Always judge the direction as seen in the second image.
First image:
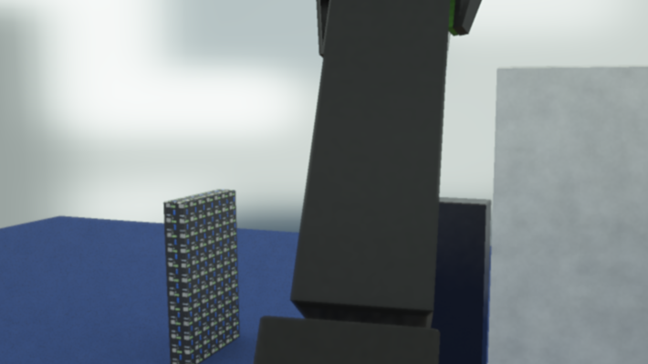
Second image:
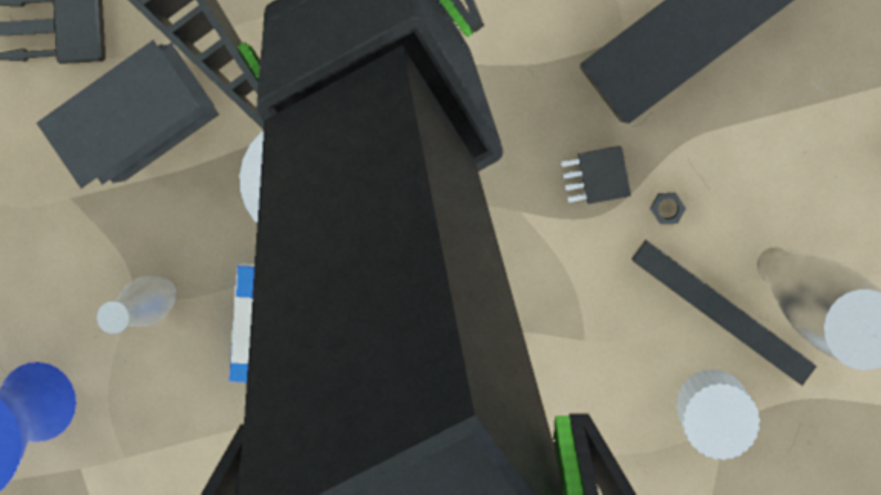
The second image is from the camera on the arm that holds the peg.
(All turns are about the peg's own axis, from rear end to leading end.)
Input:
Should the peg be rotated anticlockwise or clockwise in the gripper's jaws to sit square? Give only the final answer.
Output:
clockwise
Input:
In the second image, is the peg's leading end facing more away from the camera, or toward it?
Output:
away
